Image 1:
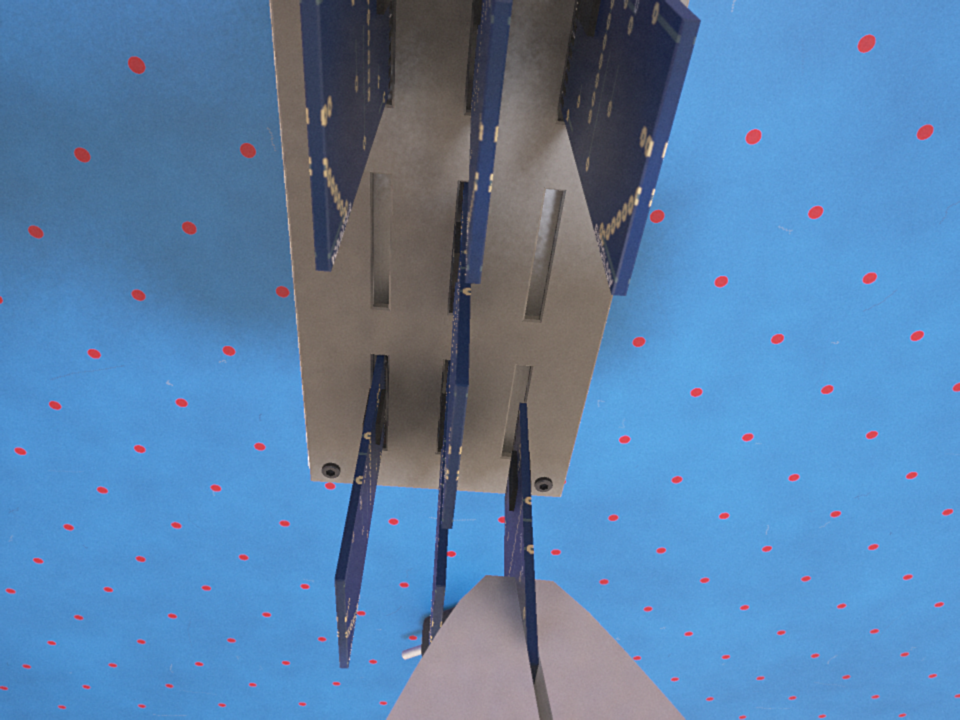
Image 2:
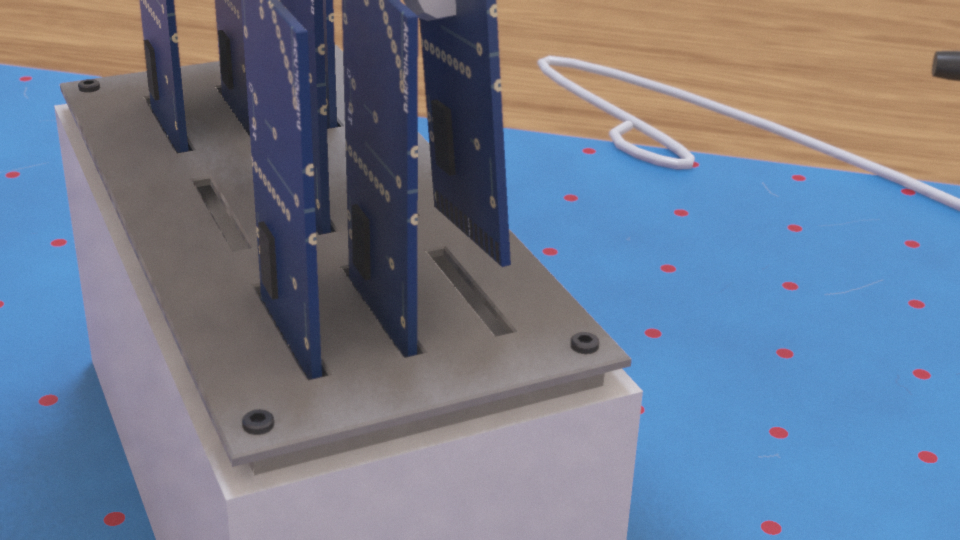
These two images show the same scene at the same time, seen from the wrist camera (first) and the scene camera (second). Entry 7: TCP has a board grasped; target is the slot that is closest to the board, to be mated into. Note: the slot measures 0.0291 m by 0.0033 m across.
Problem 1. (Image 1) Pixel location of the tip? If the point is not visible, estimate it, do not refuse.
(515, 452)
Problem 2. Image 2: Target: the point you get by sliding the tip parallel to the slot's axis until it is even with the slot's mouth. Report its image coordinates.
(469, 292)
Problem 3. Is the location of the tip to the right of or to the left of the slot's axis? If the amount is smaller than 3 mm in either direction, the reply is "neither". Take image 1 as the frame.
neither
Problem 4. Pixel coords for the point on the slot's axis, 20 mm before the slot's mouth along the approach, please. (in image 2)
(471, 183)
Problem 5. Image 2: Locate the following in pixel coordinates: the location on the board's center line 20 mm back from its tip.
(462, 120)
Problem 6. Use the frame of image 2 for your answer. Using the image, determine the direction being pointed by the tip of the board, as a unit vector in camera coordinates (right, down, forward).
[0.06, 0.90, 0.44]
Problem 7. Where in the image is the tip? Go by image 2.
(470, 235)
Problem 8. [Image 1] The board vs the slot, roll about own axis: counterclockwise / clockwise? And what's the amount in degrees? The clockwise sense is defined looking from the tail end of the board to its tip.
0°
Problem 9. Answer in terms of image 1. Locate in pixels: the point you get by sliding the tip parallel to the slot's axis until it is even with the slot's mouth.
(513, 418)
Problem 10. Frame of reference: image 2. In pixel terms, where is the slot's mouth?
(468, 288)
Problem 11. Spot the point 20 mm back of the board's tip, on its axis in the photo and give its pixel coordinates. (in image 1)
(516, 517)
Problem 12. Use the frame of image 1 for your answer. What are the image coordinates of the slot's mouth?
(515, 414)
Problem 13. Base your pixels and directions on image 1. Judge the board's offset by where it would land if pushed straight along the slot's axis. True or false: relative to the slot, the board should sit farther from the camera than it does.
False
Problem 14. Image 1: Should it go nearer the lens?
Yes
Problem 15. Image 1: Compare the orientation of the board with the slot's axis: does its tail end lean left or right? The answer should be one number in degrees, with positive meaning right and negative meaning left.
-1
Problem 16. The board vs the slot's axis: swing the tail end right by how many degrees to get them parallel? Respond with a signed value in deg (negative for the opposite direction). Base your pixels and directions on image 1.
1
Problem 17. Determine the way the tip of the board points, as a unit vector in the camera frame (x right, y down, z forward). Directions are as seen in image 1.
[0.03, -0.53, 0.85]
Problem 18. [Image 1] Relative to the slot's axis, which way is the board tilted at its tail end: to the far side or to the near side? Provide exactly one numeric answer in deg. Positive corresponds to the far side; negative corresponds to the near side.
-7
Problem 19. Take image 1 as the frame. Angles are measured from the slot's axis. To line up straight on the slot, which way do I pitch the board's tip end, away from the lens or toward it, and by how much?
Toward the lens, 7°
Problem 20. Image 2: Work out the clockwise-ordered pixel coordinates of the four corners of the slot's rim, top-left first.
(426, 250), (443, 246), (514, 330), (496, 335)
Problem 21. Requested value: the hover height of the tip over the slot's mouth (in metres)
0.011 m
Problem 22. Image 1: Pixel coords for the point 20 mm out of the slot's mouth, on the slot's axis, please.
(519, 480)
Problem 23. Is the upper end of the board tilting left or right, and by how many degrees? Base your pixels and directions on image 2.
Left, 5 degrees
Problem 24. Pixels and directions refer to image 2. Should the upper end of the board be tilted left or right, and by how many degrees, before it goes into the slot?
Right, 5 degrees
